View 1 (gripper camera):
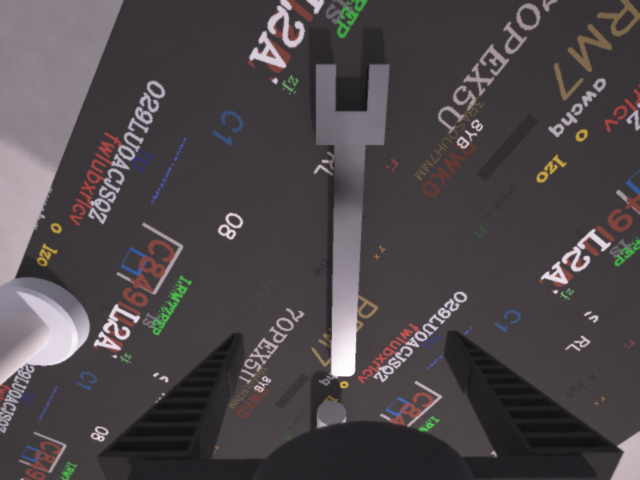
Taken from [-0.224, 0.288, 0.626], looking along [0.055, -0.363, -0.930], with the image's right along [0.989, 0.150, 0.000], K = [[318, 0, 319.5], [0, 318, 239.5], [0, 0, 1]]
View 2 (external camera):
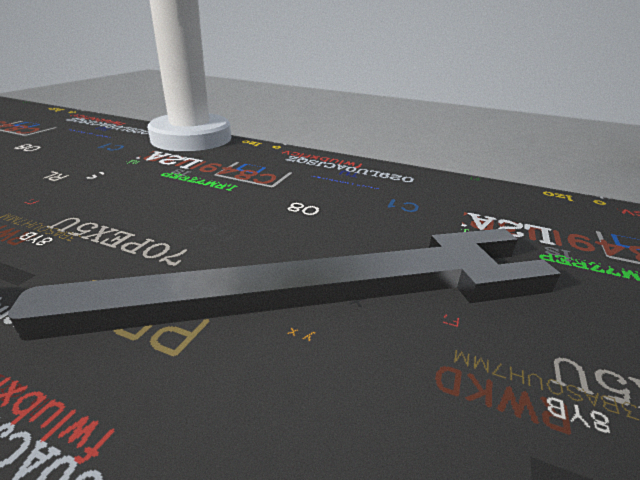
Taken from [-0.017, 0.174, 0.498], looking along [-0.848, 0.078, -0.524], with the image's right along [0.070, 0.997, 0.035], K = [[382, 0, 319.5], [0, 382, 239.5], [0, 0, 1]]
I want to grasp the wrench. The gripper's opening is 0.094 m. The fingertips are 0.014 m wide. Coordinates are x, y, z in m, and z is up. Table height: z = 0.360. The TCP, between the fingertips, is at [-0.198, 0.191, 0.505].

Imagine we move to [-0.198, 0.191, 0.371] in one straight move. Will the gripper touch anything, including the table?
No

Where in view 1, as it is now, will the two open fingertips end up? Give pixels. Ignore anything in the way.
[278, 239] and [388, 238]

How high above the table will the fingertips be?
0.011 m
